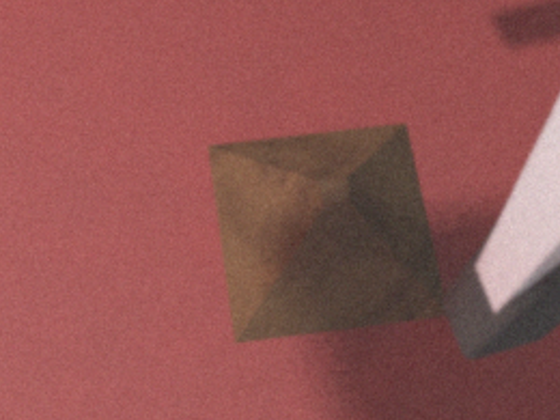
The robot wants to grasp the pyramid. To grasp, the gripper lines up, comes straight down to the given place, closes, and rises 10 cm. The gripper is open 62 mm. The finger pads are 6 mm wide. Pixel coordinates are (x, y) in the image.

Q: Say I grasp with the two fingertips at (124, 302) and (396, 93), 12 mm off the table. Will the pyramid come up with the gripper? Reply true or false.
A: false
